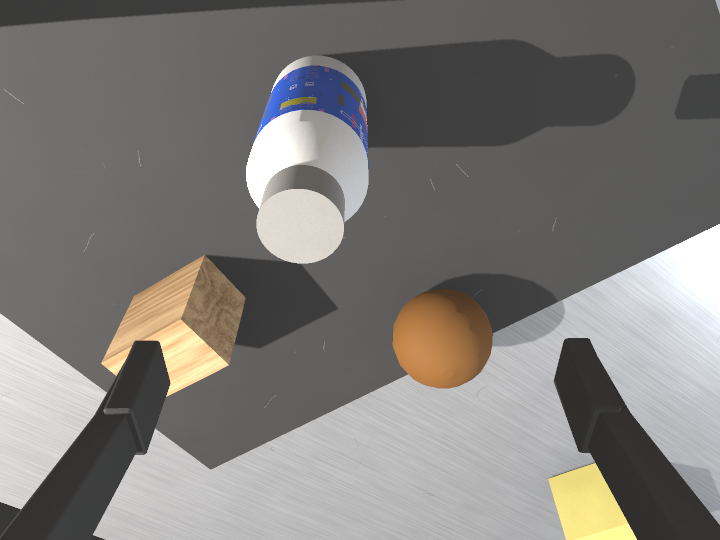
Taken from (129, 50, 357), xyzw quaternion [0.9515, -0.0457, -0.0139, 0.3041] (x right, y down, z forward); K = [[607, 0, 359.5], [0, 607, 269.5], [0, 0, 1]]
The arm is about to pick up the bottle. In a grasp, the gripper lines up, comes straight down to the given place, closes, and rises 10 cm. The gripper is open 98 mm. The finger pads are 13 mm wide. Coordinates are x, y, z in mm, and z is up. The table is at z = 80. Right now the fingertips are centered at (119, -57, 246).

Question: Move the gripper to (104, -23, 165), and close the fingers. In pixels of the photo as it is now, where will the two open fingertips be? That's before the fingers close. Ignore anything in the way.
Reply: (155, 118) and (453, 116)

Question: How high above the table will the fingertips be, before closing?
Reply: 85 mm

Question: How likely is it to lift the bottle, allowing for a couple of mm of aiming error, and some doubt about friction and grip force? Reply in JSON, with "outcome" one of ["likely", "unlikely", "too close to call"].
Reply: {"outcome": "unlikely"}
